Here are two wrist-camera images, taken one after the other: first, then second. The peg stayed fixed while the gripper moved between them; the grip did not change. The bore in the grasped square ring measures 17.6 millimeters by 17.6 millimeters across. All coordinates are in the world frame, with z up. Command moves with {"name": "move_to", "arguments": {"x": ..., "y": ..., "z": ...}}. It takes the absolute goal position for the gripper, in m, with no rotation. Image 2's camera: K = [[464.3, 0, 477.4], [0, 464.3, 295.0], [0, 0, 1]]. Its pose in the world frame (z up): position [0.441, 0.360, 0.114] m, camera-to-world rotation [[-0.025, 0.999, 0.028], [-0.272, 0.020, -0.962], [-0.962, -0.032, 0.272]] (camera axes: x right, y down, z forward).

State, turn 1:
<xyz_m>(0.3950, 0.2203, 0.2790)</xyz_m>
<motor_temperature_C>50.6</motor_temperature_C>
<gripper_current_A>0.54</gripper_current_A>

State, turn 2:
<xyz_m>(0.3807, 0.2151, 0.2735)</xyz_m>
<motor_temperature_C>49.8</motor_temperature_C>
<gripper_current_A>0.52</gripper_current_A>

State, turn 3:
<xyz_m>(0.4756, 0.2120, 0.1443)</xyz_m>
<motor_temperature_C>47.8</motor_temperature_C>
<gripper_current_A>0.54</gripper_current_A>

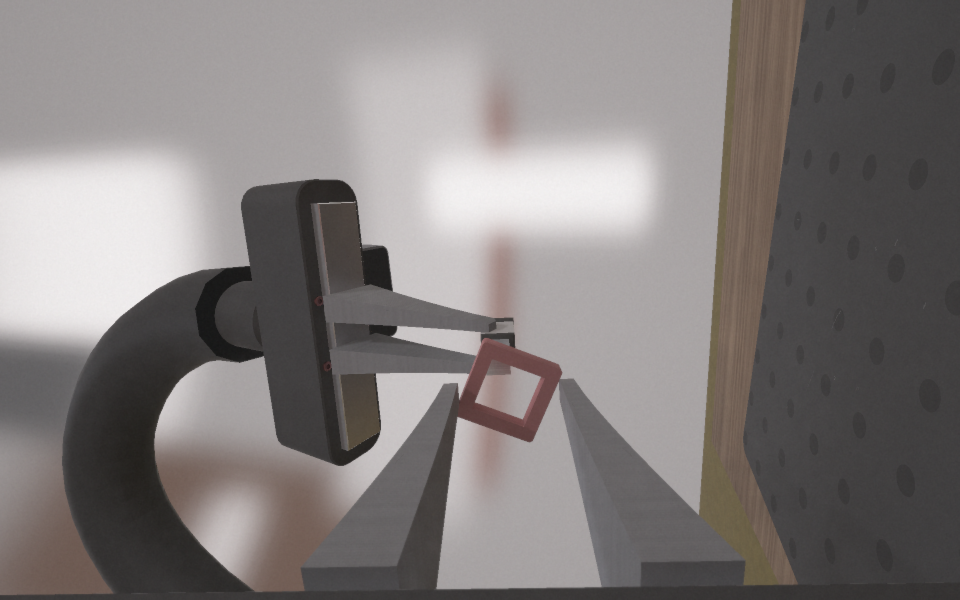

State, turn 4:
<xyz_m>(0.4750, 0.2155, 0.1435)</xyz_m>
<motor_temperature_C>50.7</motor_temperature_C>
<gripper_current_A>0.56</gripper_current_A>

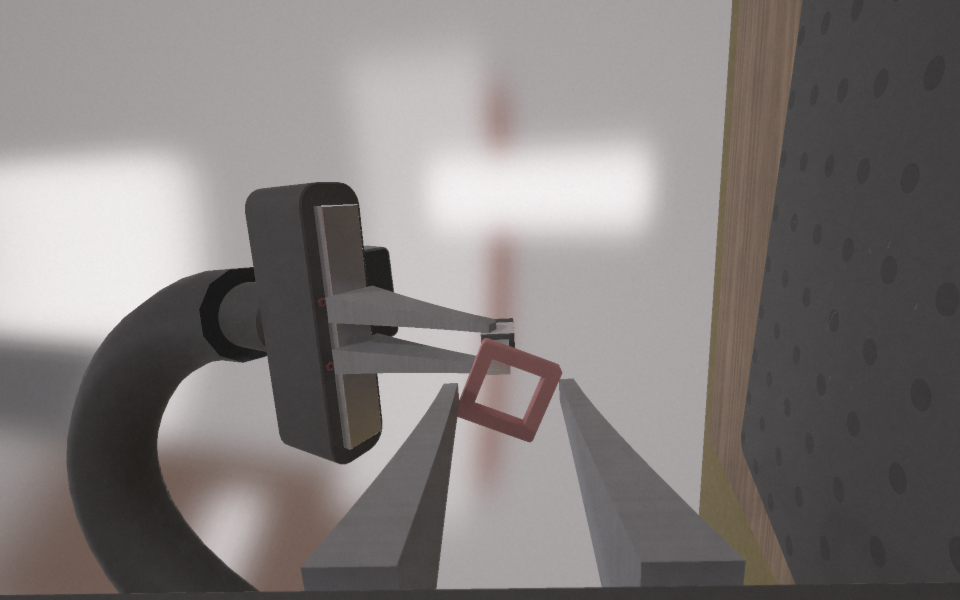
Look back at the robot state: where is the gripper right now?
(0.4750, 0.2155, 0.1435)
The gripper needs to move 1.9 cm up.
{"name": "move_to", "arguments": {"x": 0.4750, "y": 0.2155, "z": 0.1625}}
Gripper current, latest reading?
0.56 A
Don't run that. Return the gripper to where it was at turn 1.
{"name": "move_to", "arguments": {"x": 0.3950, "y": 0.2203, "z": 0.2790}}
